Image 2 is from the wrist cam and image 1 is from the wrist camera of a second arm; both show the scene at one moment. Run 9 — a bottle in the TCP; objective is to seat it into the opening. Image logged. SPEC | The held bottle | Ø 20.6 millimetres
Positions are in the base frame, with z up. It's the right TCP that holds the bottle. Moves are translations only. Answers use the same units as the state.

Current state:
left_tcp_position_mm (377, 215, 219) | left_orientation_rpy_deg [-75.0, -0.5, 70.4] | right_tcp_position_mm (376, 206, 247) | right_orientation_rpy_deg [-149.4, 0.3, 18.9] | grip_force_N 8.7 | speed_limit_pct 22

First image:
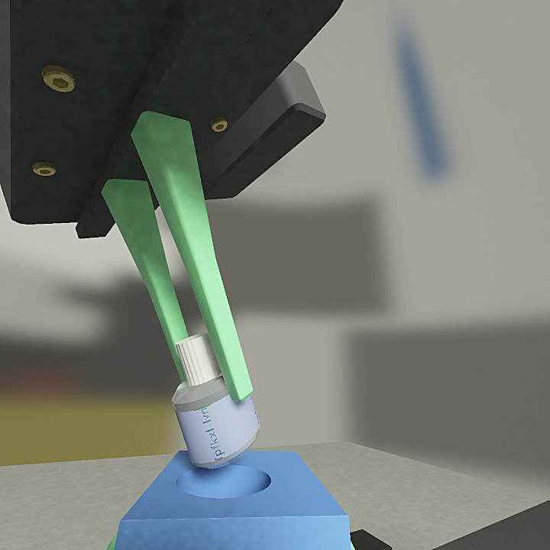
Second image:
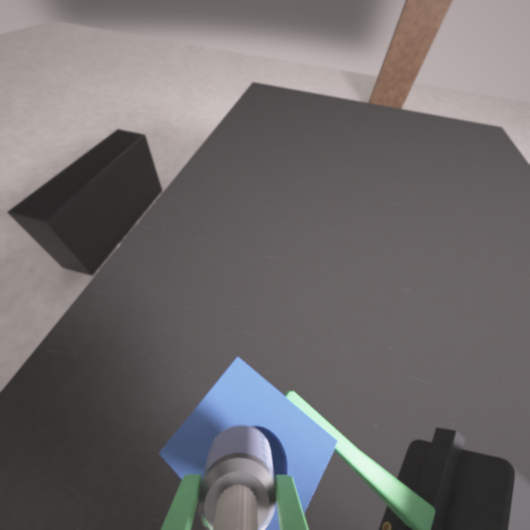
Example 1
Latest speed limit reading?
22%
